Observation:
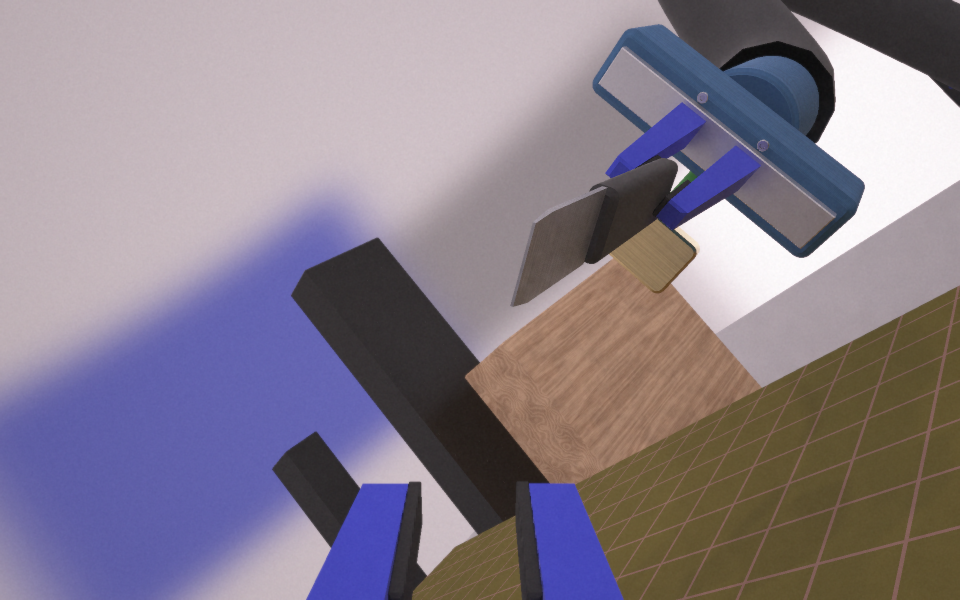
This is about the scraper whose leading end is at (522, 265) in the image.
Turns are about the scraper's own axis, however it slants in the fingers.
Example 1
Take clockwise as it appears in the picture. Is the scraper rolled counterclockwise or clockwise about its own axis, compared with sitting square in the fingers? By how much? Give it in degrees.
counterclockwise, 21°
